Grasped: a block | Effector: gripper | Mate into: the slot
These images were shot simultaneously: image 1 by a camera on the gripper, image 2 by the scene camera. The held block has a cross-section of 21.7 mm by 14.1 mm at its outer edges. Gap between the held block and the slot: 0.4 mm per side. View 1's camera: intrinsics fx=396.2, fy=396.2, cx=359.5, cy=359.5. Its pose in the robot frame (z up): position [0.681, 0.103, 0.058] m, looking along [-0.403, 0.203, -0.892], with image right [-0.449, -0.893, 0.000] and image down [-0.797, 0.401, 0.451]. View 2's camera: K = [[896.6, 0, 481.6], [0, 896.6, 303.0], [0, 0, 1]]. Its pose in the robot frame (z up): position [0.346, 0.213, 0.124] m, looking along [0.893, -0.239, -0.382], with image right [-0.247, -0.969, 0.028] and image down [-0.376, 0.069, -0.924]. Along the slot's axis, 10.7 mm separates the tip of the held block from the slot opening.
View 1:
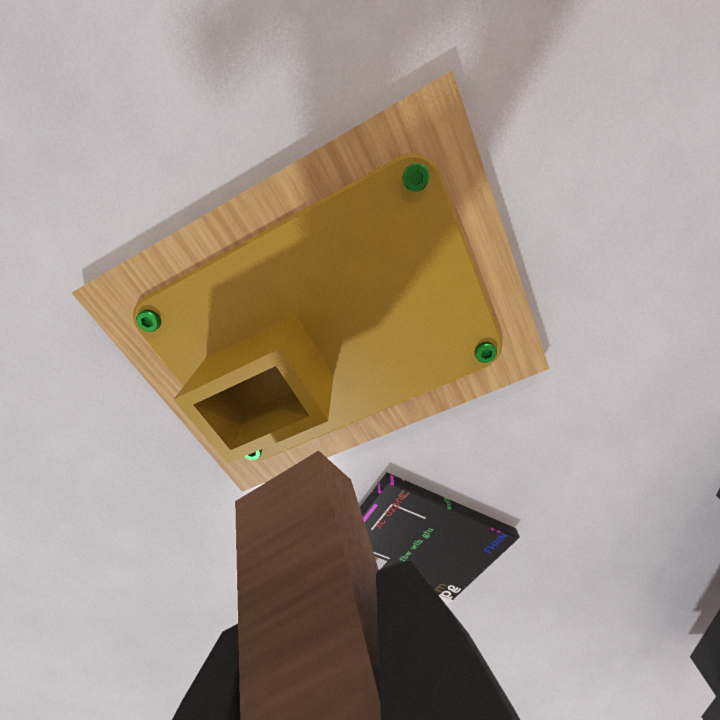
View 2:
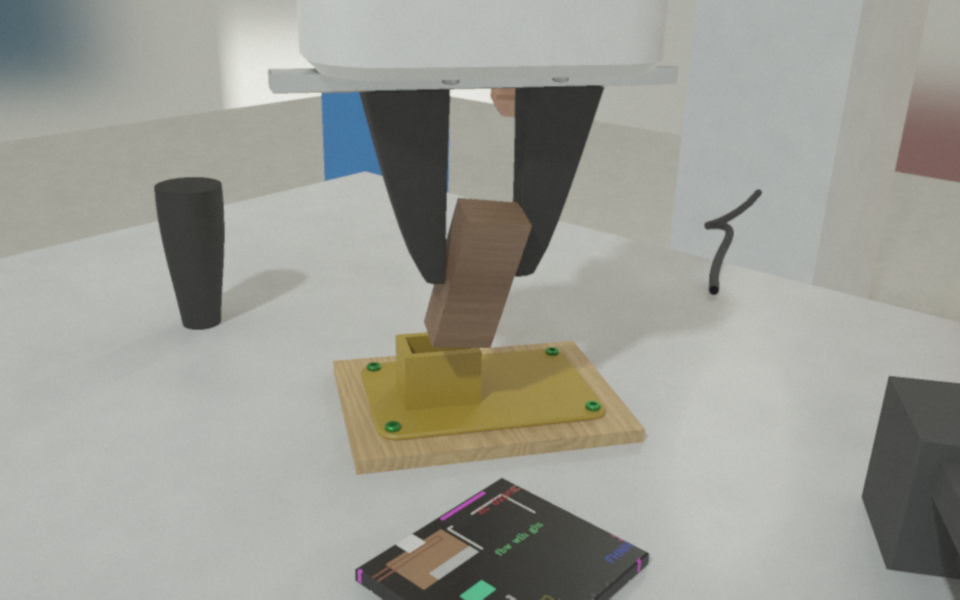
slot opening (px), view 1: (251, 410)
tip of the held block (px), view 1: (295, 489)
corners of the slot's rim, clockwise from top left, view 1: (192, 404), (275, 365), (309, 416), (230, 450)
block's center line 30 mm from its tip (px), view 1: (320, 639)
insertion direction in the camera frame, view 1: [0.00, -0.45, 0.89]
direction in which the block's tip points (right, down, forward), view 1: [-0.26, -0.58, 0.77]
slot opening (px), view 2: (437, 343)
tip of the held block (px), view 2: (456, 335)
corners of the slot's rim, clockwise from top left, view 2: (405, 337), (462, 332), (471, 348), (412, 353)
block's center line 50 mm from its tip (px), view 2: (492, 216)
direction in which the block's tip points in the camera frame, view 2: [-0.25, 0.79, 0.56]
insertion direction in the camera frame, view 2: [-0.03, 0.92, 0.38]
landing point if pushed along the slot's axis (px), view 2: (456, 362)
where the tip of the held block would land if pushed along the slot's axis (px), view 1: (301, 457)
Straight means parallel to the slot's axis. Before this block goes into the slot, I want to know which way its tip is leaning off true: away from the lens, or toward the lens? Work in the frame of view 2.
Away from the lens
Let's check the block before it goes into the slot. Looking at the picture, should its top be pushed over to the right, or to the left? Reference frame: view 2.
Left
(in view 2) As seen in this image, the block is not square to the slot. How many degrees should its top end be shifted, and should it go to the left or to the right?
13 degrees, to the left
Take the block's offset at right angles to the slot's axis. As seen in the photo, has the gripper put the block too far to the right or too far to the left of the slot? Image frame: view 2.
It has put it too far to the right.
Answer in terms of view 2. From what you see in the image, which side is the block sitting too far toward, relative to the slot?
The right
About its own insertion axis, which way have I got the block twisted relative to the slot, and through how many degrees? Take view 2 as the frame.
Counterclockwise, through 4 degrees.
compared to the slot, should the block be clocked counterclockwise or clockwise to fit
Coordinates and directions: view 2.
clockwise
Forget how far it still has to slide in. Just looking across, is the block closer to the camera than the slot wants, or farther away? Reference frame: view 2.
closer
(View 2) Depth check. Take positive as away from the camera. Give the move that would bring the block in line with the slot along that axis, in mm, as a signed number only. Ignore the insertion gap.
+16.1
